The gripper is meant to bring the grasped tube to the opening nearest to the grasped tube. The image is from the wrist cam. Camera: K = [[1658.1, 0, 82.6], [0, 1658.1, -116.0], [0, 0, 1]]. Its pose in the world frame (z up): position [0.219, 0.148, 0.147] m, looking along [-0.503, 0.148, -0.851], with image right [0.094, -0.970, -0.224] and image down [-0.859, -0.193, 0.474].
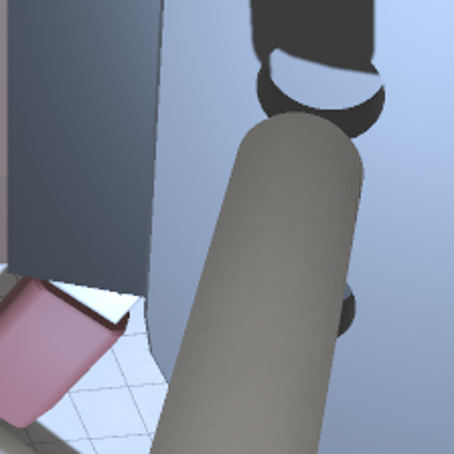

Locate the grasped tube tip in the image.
[301, 161]
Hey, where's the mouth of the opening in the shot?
[319, 91]
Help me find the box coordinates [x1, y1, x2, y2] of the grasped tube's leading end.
[244, 112, 358, 208]
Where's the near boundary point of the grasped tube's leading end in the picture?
[309, 113]
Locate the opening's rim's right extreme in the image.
[384, 104]
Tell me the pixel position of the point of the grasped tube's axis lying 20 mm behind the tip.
[264, 321]
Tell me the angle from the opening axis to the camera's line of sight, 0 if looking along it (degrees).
36
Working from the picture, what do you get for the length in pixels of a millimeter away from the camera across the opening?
9.6
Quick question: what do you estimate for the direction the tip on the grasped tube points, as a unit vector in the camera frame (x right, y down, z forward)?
[0.24, -0.41, 0.88]
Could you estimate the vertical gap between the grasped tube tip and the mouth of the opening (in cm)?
0.9
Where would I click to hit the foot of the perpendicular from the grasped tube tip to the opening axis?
[308, 155]
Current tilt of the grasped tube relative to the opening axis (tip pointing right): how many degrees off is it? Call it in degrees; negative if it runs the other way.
+1
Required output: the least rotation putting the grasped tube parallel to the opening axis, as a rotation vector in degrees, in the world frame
[2, -4, 0]
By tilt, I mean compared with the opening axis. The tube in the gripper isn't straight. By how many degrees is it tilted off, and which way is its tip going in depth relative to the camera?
4°, tip away from the camera
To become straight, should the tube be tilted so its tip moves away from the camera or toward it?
It should be tilted so its tip moves toward the camera.
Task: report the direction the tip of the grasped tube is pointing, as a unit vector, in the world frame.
[-0.07, -0.03, -1.00]
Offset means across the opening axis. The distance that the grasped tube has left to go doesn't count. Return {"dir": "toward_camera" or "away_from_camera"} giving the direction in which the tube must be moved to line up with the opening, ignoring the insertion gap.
{"dir": "toward_camera"}
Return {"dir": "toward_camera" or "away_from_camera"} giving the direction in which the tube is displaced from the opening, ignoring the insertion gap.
{"dir": "away_from_camera"}
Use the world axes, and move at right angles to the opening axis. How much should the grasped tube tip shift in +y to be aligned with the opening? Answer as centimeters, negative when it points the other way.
0.0
